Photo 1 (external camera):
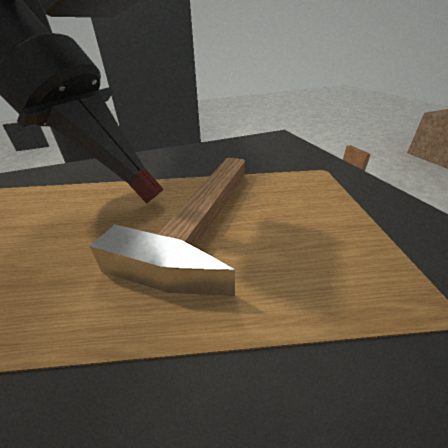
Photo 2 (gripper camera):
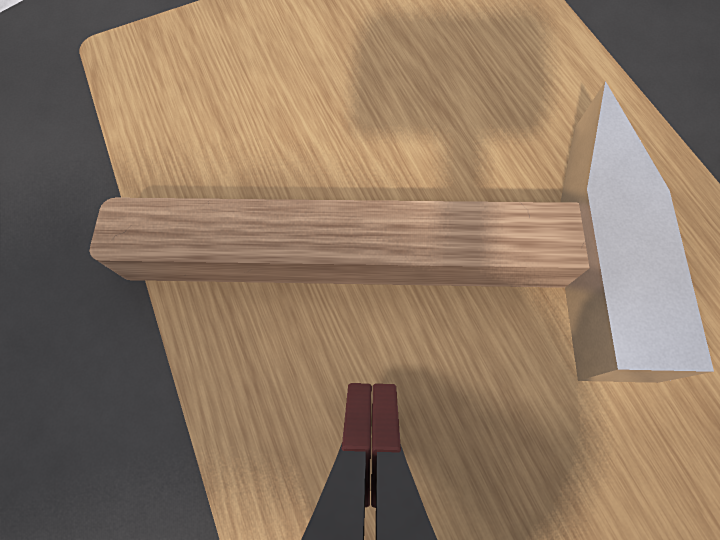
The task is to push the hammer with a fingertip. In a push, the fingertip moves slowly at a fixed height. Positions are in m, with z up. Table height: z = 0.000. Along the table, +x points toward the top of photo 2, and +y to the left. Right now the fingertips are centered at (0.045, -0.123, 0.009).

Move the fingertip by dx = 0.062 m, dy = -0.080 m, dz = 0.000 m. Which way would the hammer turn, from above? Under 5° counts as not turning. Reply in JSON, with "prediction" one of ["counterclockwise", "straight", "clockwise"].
{"prediction": "clockwise"}

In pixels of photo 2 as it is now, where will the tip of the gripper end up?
(600, 221)

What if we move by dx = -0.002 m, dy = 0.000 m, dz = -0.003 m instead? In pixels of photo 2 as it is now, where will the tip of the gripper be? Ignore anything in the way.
(371, 415)
